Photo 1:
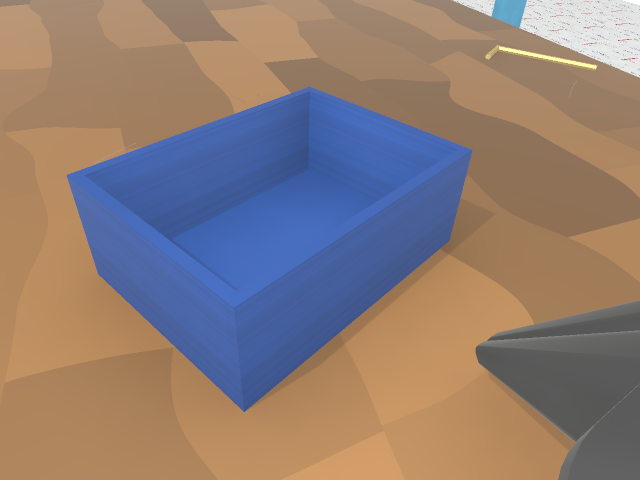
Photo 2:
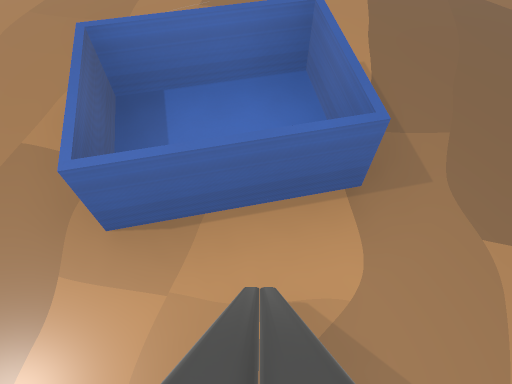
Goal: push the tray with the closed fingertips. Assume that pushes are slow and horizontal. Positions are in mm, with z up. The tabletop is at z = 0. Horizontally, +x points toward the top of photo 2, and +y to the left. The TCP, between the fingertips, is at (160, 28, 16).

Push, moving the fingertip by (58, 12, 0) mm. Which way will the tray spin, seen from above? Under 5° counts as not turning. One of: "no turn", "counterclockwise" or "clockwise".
no turn

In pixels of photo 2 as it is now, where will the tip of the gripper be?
(231, 159)
